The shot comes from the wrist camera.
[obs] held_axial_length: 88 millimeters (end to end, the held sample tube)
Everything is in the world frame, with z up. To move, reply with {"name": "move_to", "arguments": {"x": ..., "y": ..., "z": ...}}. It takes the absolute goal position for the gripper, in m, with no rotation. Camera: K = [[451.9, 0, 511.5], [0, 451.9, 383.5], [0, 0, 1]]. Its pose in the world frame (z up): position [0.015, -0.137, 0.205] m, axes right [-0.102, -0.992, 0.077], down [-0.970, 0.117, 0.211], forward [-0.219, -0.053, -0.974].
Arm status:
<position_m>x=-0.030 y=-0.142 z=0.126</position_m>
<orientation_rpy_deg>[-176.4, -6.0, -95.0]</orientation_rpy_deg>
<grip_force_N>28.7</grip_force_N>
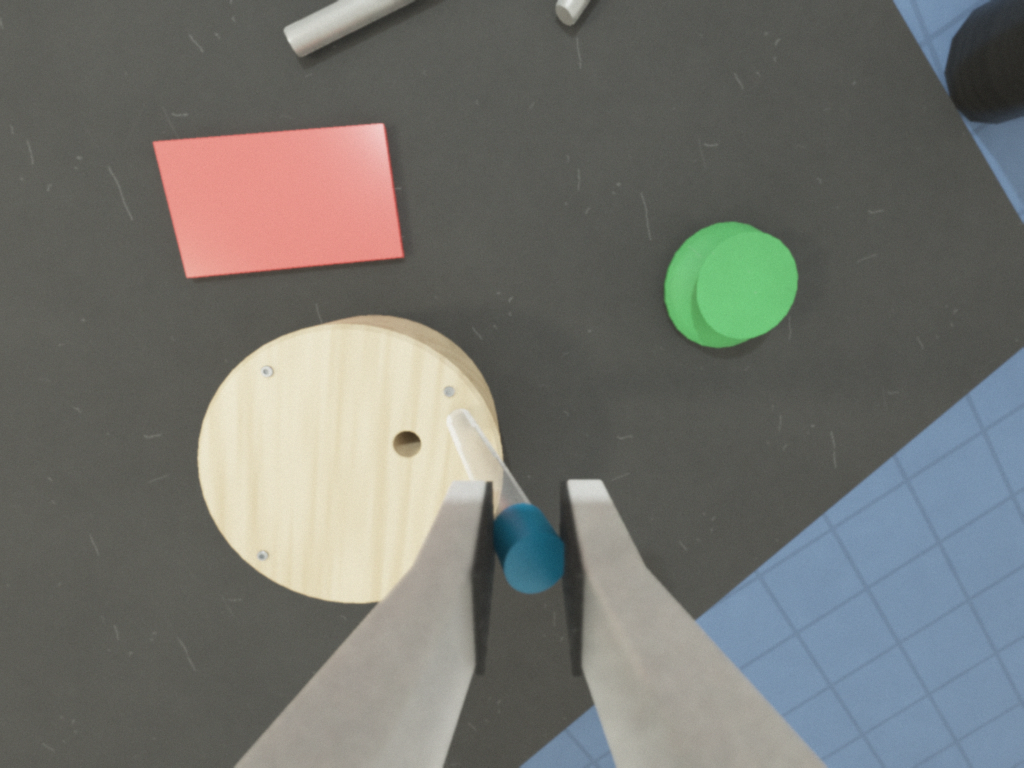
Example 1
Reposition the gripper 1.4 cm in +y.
{"name": "move_to", "arguments": {"x": -0.030, "y": -0.128, "z": 0.126}}
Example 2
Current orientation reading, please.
[-176.4, -6.0, -95.0]
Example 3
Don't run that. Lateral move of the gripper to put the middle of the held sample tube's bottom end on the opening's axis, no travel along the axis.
{"name": "move_to", "arguments": {"x": -0.037, "y": -0.122, "z": 0.126}}
